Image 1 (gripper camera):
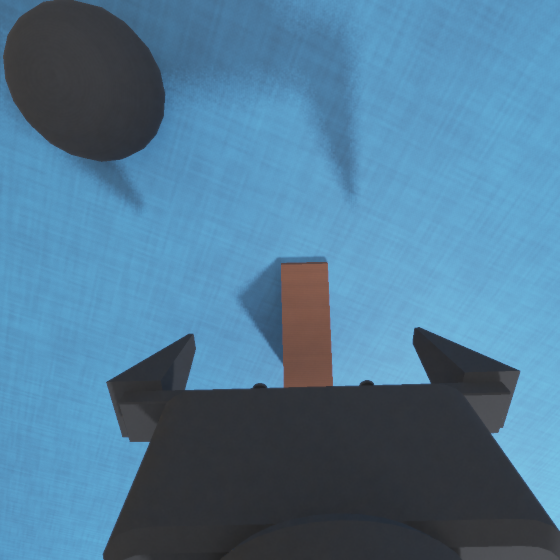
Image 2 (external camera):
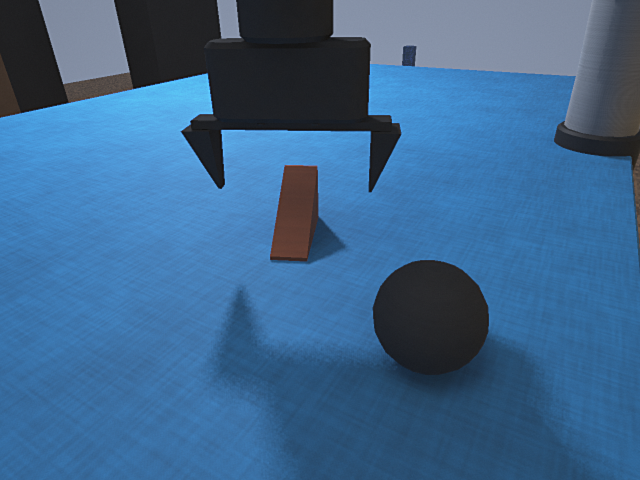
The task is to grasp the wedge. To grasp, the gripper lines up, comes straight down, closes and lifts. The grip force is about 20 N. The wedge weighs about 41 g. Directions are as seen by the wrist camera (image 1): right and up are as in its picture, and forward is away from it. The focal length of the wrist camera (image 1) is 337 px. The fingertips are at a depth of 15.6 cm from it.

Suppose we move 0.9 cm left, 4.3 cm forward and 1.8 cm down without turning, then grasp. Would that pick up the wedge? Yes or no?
Yes

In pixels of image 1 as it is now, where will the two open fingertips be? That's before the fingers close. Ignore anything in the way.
(198, 357) and (369, 353)

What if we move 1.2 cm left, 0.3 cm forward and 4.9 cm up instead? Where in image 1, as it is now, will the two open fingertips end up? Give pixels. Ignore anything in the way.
(172, 236) and (386, 229)

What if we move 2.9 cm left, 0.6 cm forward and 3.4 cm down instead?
(138, 409) and (347, 404)
